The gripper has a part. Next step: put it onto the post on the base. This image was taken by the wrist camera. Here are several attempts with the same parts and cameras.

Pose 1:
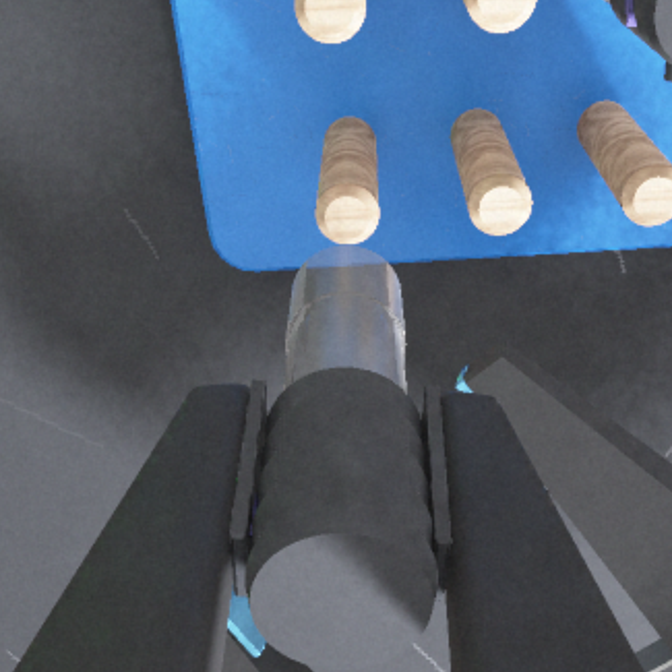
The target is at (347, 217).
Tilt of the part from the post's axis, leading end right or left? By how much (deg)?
0 degrees

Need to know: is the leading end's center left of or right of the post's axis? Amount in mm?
0 mm

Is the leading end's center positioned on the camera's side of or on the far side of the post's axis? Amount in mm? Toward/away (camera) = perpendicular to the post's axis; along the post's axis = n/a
0 mm

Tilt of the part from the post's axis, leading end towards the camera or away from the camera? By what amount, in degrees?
0 degrees

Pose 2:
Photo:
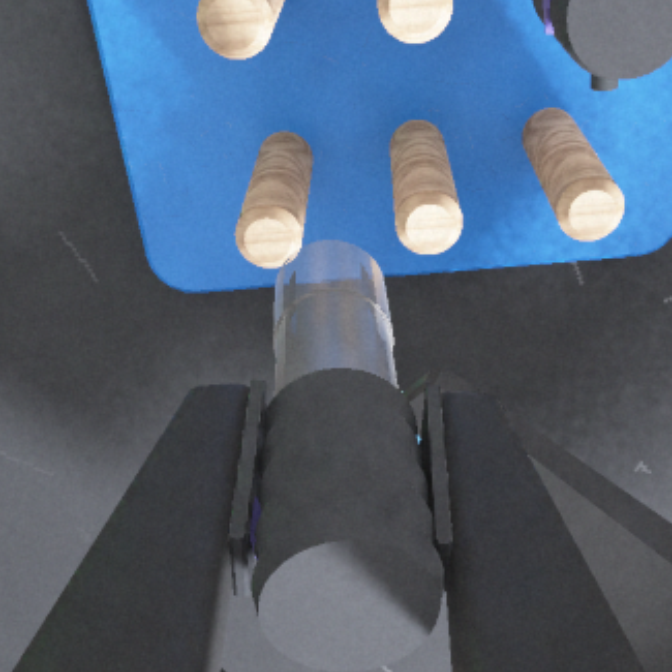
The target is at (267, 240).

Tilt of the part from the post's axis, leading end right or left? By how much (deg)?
3 degrees left

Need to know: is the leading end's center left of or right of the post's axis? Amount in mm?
9 mm right

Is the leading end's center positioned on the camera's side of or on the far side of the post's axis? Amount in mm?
3 mm to the camera's side

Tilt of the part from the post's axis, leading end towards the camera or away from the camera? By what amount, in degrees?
1 degree towards

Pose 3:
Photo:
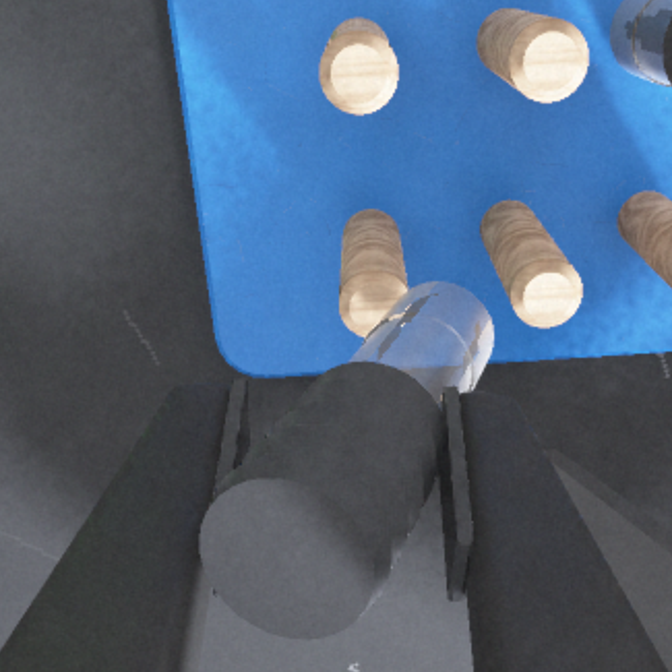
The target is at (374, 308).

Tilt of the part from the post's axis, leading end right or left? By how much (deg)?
16 degrees right

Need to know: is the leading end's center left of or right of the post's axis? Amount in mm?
8 mm right

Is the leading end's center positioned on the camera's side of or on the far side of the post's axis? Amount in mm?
2 mm to the far side

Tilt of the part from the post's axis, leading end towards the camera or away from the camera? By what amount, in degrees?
3 degrees away

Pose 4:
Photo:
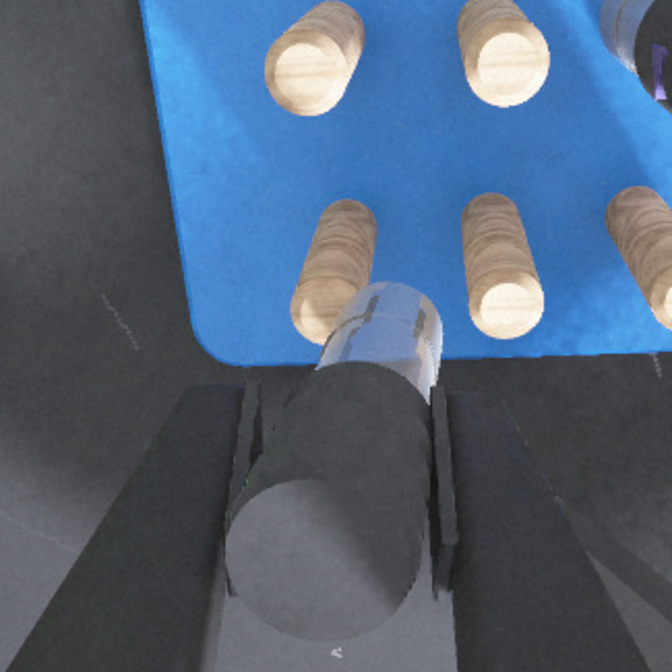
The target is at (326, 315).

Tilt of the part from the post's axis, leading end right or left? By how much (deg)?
4 degrees right

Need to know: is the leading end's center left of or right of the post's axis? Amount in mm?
8 mm right

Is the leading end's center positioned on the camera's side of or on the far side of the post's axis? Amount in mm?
1 mm to the far side

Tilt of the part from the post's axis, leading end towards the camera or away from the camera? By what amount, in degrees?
4 degrees away

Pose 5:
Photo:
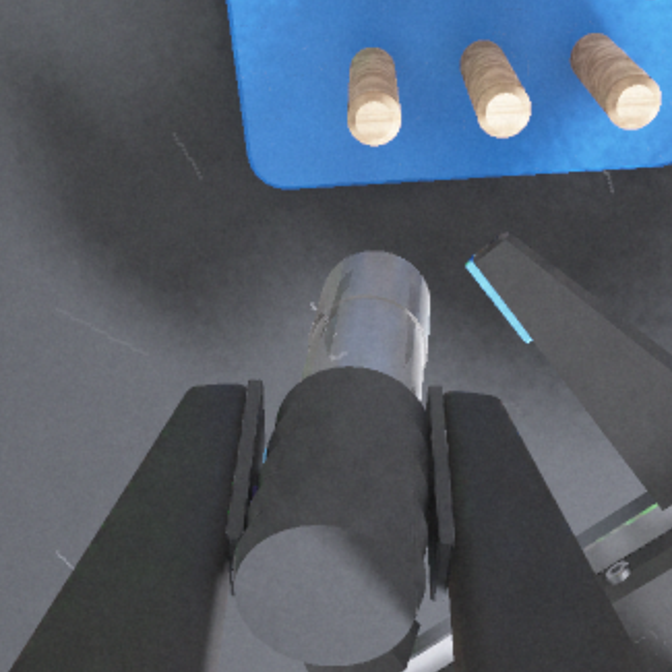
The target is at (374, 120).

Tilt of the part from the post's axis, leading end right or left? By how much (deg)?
5 degrees right

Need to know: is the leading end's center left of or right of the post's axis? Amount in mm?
0 mm

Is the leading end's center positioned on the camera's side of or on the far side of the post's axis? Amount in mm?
6 mm to the far side

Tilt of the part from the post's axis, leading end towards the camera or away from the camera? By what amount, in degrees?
1 degree away

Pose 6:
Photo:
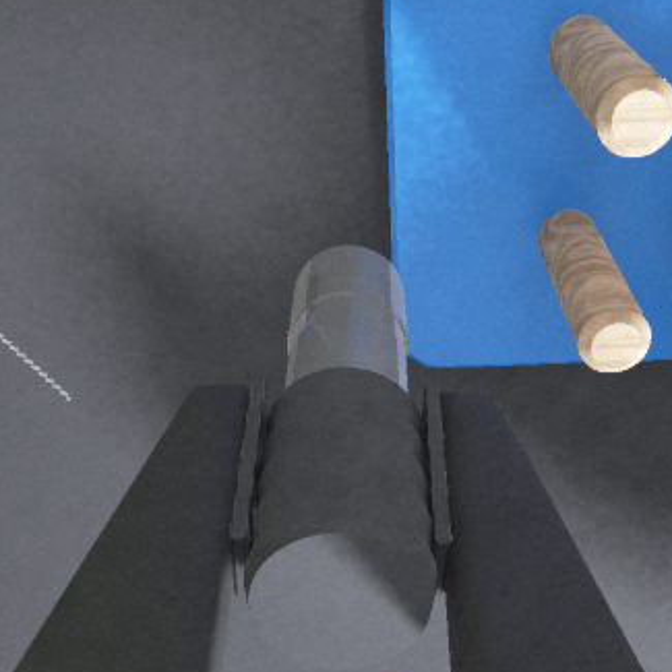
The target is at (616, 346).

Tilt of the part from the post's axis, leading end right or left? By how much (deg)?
0 degrees

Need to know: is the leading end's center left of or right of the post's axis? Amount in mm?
31 mm left

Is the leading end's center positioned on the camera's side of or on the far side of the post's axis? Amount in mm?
16 mm to the camera's side

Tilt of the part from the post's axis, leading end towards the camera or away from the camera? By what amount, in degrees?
0 degrees

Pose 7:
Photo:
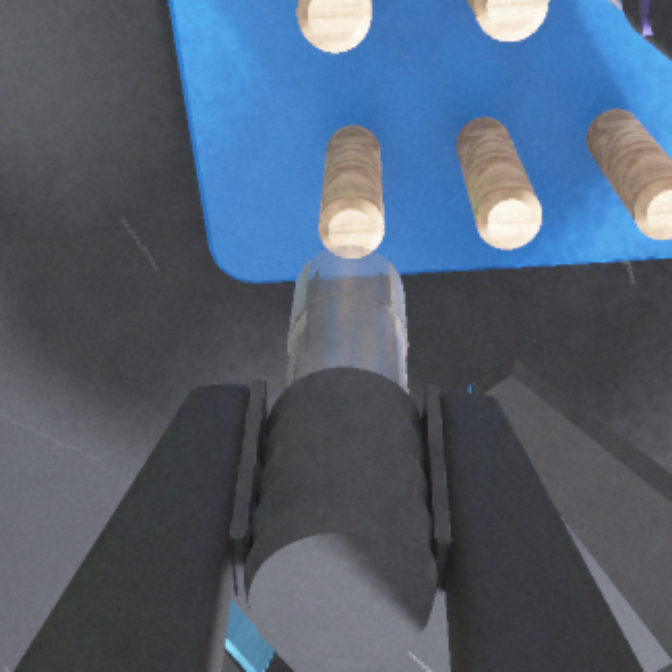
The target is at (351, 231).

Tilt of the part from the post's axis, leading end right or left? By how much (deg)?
0 degrees

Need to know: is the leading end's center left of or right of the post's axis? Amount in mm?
0 mm

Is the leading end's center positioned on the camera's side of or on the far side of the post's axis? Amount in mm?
0 mm

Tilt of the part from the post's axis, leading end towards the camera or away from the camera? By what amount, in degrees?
0 degrees

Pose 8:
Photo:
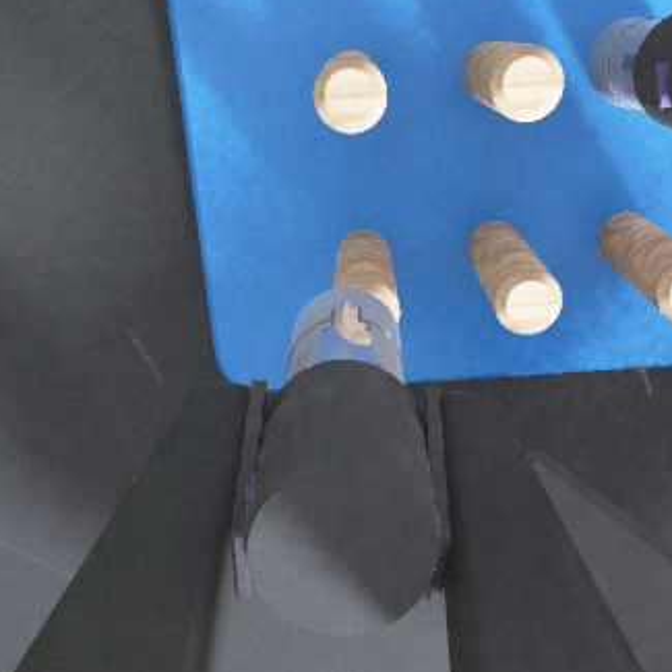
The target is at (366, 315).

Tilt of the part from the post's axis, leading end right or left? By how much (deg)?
0 degrees

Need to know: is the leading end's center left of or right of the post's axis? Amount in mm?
3 mm left

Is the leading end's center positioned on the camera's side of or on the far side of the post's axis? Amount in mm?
0 mm

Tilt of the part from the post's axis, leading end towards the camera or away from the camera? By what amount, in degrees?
0 degrees
